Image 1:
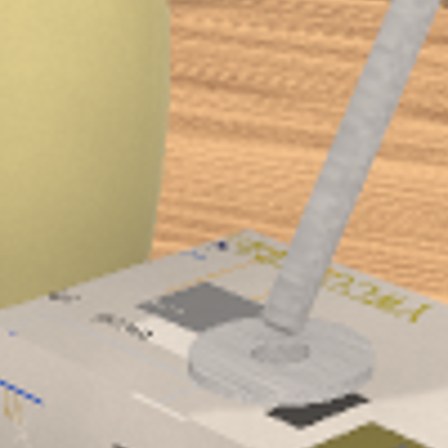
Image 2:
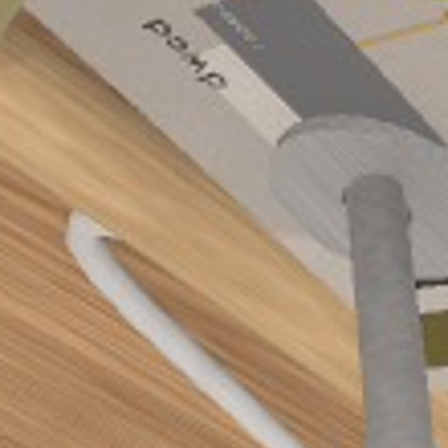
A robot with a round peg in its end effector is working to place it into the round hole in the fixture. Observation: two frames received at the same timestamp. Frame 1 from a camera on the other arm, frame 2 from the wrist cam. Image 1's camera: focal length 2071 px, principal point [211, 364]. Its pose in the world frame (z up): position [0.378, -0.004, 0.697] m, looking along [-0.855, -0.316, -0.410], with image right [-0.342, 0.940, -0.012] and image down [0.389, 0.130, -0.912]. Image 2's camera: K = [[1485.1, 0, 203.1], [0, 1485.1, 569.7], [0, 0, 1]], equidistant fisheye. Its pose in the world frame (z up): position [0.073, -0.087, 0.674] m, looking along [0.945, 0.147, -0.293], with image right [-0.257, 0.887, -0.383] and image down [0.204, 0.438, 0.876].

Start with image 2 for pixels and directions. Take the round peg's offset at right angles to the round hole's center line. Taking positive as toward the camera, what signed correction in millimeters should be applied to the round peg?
-4.1 mm
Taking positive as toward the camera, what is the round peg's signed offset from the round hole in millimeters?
+4.1 mm
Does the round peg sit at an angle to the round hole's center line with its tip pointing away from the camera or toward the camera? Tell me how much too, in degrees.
away, 17°
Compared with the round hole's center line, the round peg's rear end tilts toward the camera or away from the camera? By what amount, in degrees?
toward, 17°
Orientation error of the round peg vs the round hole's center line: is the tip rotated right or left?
left
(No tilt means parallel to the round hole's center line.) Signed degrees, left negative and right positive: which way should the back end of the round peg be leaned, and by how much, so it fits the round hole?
-20°
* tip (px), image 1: [278, 329]
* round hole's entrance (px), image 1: [281, 352]
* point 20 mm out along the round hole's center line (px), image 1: [281, 178]
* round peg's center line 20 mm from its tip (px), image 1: [348, 162]
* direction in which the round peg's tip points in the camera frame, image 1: [-0.38, 0.91, 0.18]
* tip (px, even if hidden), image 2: [373, 187]
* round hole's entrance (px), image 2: [376, 208]
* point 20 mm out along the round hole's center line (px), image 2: [293, 400]
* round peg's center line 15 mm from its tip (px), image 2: [388, 320]
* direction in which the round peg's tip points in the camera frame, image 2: [0.00, -0.85, 0.53]
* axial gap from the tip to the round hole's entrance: 0.9 mm
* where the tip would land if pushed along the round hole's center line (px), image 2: [377, 180]
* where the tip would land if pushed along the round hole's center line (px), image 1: [278, 336]
